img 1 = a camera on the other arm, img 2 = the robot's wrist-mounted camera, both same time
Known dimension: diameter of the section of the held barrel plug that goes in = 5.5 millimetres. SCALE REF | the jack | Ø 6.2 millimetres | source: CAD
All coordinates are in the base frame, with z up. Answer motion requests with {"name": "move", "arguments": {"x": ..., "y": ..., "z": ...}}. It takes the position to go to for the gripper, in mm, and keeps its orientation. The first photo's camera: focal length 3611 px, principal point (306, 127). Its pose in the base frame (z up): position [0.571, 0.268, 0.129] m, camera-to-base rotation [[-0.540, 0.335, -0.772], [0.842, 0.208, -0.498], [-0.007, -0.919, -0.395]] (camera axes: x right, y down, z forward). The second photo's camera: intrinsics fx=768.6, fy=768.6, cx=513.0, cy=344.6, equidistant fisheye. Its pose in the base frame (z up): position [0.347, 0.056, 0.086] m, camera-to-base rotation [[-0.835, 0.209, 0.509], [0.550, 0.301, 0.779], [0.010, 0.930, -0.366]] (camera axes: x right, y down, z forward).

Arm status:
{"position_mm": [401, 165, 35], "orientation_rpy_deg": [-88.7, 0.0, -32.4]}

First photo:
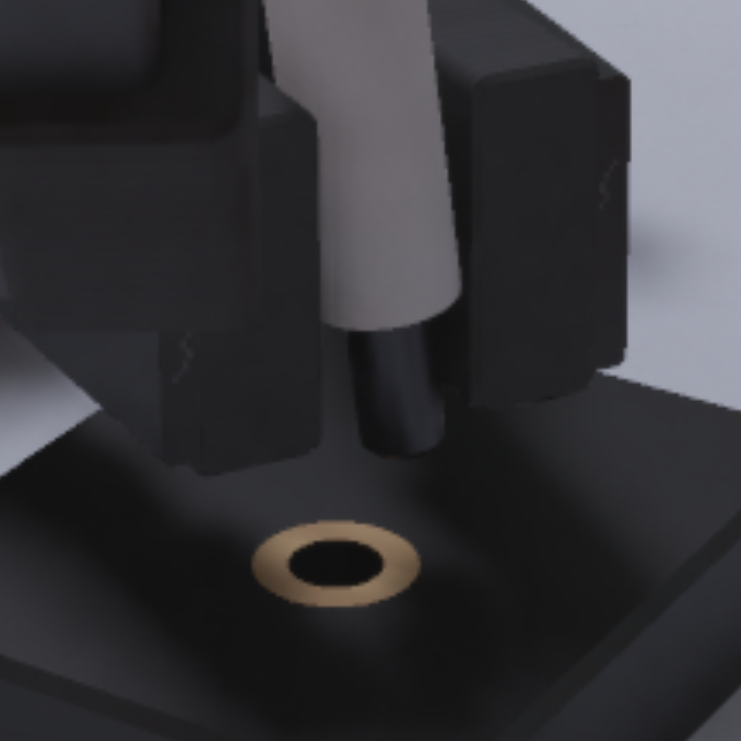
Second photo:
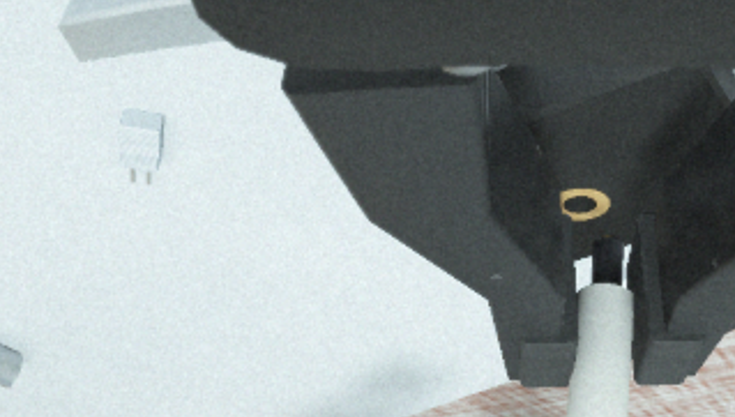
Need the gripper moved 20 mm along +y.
{"name": "move", "arguments": {"x": 401, "y": 185, "z": 35}}
